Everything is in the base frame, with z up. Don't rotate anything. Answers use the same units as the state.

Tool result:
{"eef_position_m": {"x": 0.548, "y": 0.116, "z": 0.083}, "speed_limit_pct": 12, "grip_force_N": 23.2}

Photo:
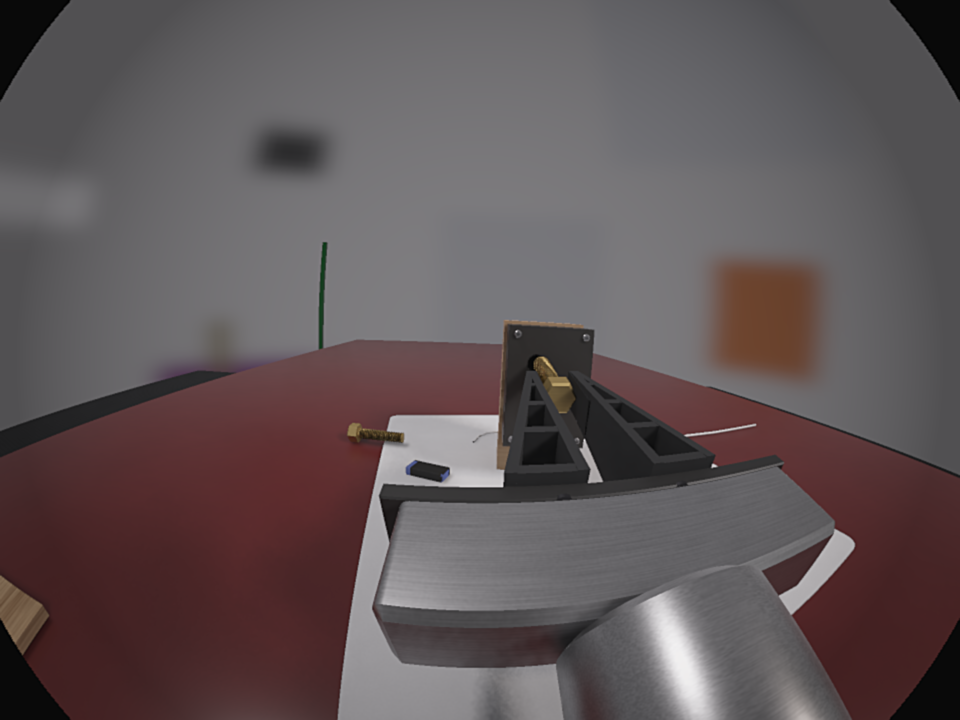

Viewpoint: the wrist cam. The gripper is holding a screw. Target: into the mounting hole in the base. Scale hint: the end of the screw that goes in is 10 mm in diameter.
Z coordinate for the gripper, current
0.083

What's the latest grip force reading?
23.2 N
